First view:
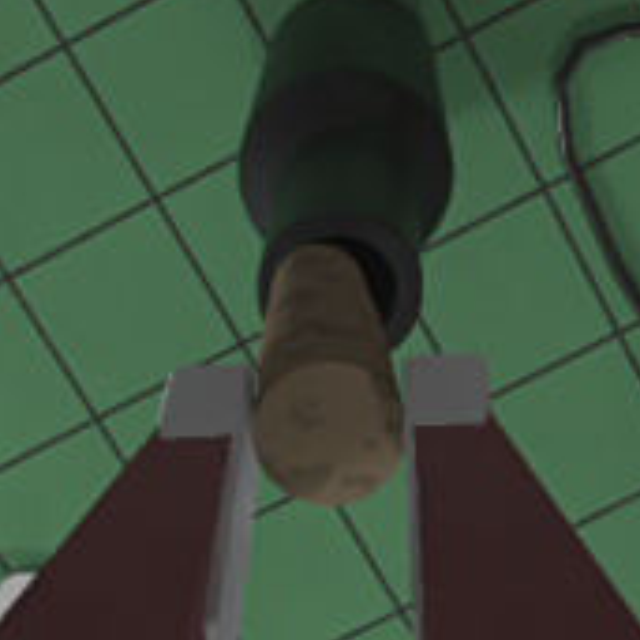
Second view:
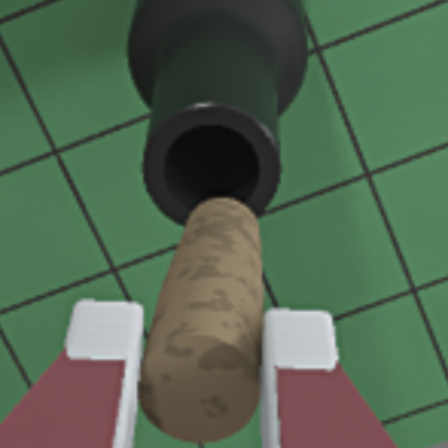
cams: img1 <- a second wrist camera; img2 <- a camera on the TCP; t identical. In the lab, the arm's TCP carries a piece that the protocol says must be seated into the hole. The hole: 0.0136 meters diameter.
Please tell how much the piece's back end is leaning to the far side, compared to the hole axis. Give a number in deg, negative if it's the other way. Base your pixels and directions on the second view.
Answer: 0

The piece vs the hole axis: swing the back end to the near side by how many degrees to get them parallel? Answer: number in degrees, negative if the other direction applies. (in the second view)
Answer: 0

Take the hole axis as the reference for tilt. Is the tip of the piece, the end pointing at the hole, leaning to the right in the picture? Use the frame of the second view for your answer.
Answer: Yes

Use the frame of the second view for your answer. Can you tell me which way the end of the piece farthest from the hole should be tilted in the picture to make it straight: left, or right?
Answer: Right

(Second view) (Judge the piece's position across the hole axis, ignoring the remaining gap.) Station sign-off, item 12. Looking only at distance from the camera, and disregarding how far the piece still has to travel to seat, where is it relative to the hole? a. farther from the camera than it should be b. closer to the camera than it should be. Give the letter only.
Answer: a

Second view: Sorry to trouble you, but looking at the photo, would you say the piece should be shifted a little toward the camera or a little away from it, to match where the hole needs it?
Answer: toward

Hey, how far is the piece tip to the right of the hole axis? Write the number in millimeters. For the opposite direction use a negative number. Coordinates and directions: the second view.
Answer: 2
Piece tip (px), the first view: [318, 287]
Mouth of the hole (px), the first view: [339, 291]
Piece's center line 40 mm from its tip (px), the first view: [329, 422]
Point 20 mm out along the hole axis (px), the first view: [336, 349]
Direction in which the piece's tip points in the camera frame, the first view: [-0.08, -0.32, 0.94]
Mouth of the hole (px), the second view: [211, 170]
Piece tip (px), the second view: [222, 232]
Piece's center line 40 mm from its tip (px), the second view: [199, 377]
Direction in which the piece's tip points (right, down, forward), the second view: [0.03, -0.43, 0.90]
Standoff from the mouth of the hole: 12 mm
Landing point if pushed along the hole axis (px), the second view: [223, 199]
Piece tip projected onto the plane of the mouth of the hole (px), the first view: [321, 257]

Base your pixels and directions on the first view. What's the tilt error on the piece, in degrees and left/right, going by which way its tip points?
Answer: 3° left

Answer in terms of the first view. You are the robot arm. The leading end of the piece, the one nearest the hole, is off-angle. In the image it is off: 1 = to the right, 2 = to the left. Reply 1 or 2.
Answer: 2
